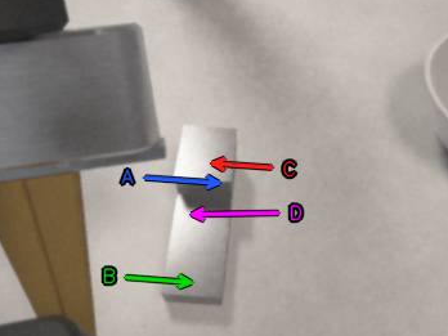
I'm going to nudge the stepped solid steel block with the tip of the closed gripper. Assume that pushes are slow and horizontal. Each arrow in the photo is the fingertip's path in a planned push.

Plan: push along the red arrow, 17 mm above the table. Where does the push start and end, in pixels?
From (271, 167) to (213, 163)

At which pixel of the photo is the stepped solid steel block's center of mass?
(204, 200)

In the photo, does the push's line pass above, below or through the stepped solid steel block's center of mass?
Above it

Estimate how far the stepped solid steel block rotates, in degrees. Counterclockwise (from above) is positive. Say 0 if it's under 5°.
21
